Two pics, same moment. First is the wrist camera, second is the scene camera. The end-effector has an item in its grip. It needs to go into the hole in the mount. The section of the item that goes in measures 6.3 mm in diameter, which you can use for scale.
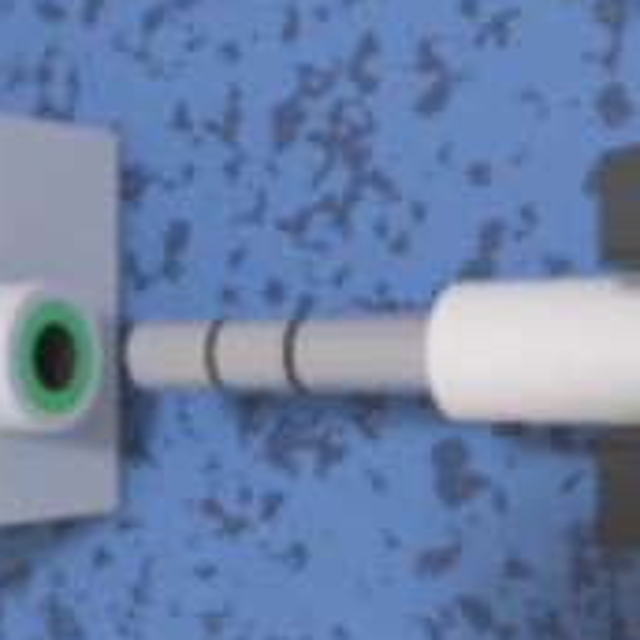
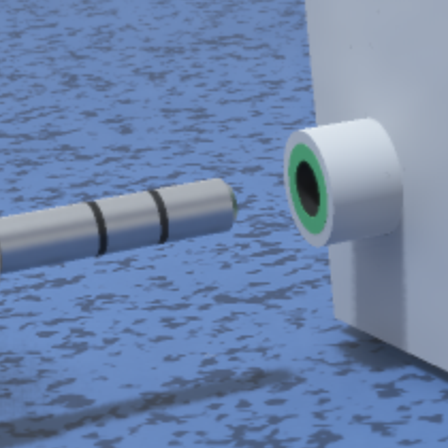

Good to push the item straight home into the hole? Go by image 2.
Yes. It's lined up and straight, so guide it straight in.

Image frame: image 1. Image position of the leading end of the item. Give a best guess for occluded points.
(141, 354)

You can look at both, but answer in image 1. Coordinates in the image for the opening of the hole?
(55, 357)

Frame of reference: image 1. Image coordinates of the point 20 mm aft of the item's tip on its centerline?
(341, 352)

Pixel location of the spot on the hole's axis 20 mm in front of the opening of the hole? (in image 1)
(235, 356)

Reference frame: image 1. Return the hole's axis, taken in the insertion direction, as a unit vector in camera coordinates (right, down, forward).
[-0.72, -0.01, 0.69]

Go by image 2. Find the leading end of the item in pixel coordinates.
(230, 203)

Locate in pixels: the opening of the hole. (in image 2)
(308, 188)

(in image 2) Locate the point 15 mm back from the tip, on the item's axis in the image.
(109, 225)

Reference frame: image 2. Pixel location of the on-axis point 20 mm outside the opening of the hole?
(150, 218)

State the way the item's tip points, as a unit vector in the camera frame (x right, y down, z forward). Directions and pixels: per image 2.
[0.88, -0.19, 0.42]

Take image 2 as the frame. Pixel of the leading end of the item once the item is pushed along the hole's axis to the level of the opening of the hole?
(308, 188)

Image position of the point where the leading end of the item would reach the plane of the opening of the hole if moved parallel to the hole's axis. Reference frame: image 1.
(54, 355)

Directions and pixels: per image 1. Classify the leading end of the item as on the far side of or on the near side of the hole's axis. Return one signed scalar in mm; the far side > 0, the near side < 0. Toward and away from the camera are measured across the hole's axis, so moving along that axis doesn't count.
0.0
